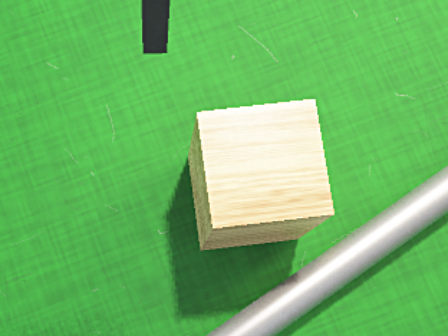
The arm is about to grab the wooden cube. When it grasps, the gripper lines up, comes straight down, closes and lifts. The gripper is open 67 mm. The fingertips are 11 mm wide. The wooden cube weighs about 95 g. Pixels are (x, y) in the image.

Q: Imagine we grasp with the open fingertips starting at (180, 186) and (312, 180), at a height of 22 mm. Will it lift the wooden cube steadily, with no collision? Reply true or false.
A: true
